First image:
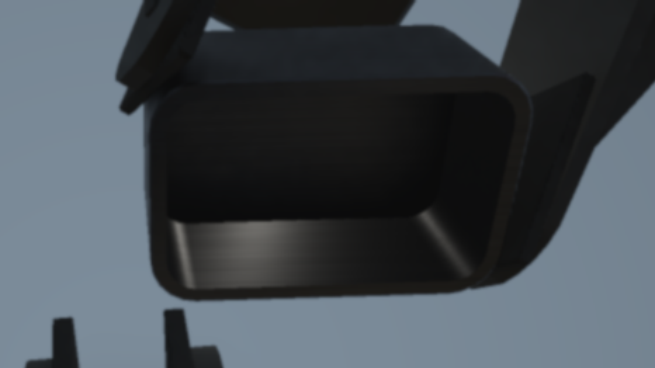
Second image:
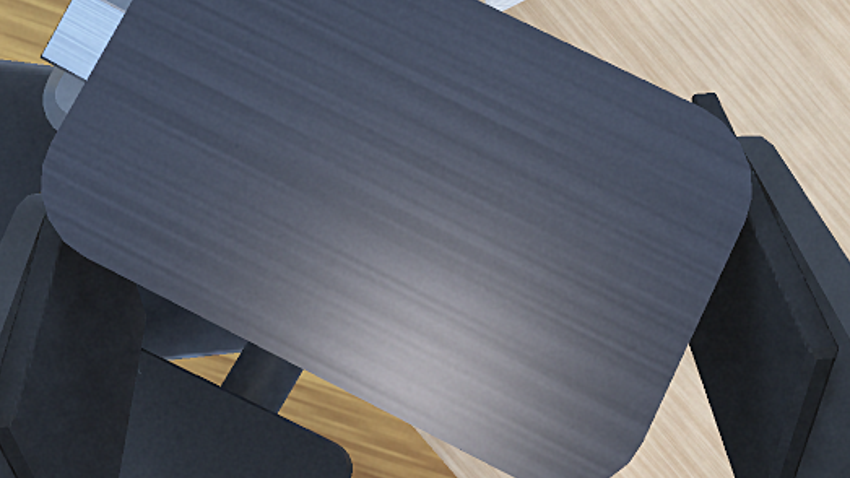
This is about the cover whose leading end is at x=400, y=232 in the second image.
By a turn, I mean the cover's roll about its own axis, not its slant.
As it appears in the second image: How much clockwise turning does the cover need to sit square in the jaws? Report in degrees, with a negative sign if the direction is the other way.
-32
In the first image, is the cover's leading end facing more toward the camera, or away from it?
Toward
